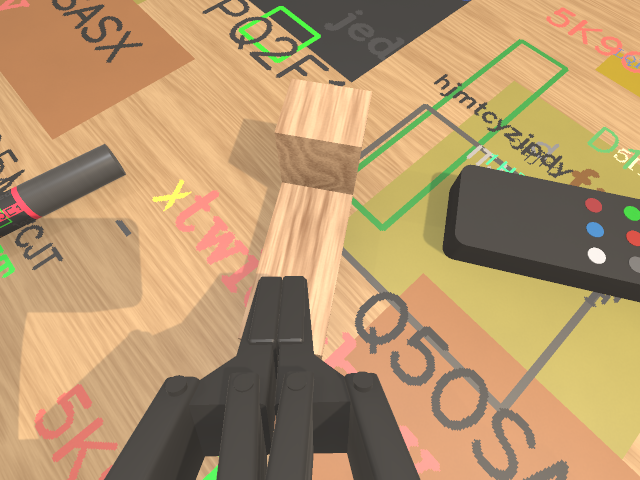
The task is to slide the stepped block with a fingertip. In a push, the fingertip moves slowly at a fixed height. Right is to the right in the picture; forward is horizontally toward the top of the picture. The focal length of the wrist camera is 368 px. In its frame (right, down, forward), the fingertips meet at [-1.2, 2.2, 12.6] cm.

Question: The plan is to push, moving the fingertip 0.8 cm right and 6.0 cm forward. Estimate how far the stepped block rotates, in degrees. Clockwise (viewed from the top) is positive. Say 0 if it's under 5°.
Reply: 0

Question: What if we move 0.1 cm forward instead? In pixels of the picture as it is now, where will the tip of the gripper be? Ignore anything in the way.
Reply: [284, 300]

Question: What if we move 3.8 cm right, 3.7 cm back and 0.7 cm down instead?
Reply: [402, 422]

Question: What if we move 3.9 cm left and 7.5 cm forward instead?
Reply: [199, 127]

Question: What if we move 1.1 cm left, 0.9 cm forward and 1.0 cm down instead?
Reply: [257, 285]

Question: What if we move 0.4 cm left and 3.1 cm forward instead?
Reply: [277, 221]
